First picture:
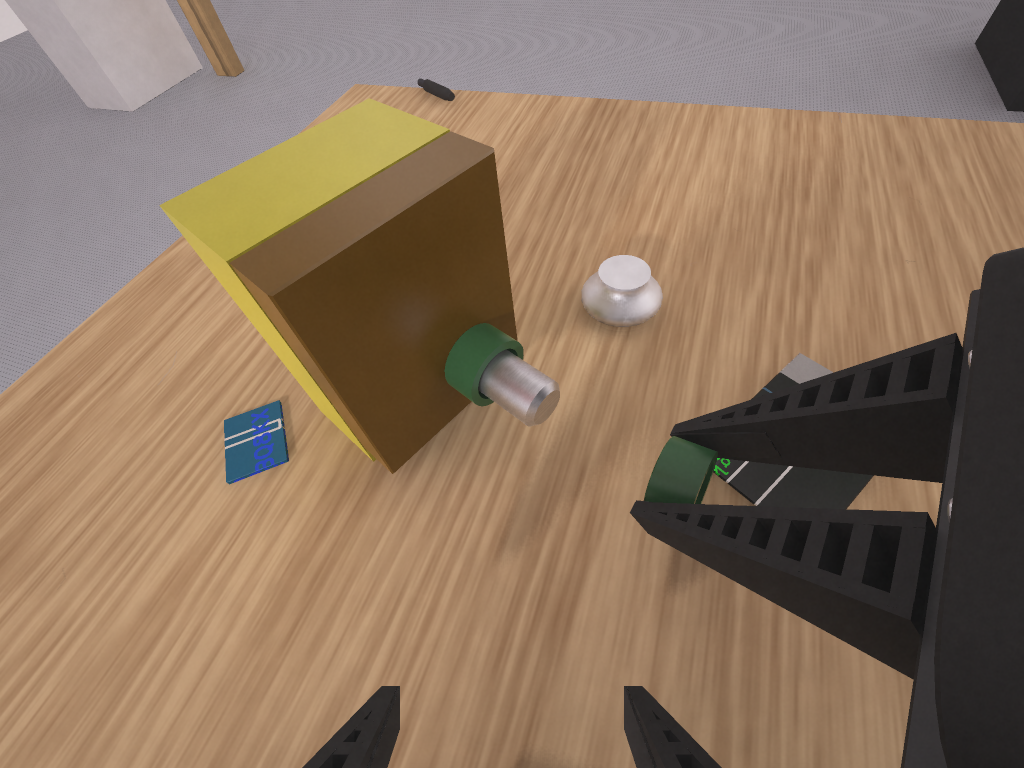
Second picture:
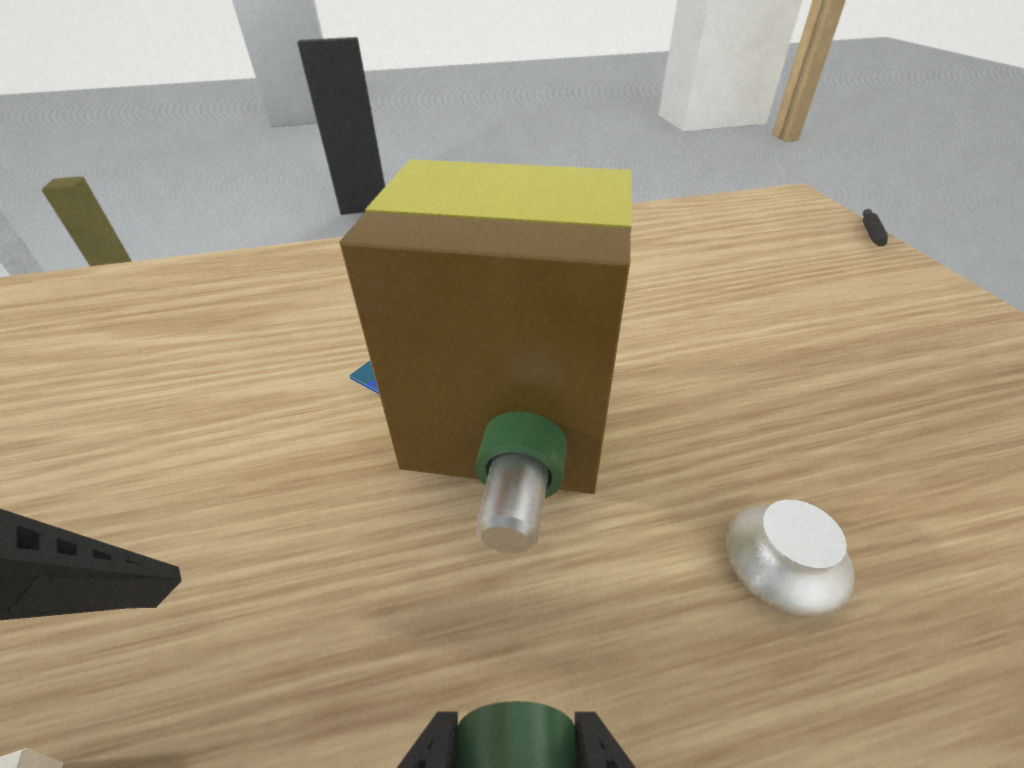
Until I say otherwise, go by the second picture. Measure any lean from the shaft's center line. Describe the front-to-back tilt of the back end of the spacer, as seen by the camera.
Leaning toward the camera
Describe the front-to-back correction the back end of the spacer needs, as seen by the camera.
Leaning away from the camera
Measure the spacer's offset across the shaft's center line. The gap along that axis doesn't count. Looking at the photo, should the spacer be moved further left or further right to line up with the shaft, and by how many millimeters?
Further left, 10.0 mm
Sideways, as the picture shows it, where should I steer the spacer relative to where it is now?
Further left
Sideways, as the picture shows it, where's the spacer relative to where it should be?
Too far right
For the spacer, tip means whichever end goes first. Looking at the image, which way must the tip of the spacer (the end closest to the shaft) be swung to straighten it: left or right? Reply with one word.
right
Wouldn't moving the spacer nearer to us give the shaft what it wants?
Yes
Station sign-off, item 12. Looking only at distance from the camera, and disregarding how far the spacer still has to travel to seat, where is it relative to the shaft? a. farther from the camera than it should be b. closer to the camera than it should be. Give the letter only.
a
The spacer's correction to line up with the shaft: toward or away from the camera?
Toward
